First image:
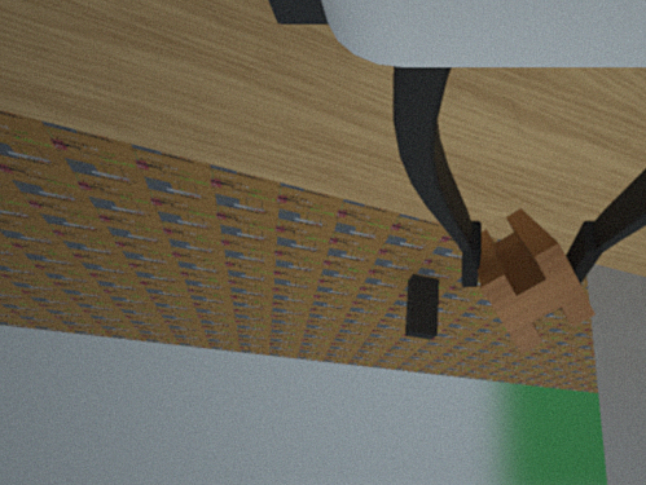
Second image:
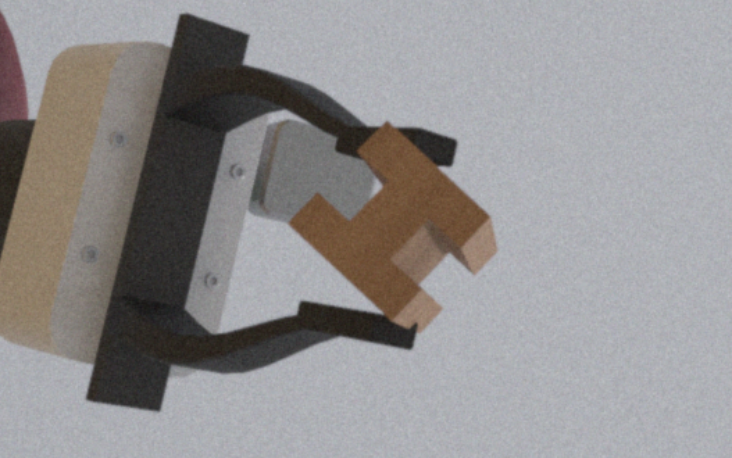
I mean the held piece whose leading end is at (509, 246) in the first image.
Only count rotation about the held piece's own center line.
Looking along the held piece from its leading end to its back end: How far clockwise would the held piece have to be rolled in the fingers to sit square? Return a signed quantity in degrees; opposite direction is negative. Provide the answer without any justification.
-31
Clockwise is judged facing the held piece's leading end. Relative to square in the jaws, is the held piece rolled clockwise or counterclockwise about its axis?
clockwise
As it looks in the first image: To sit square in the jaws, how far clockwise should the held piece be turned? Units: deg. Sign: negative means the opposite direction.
31
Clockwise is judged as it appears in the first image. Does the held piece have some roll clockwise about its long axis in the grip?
no
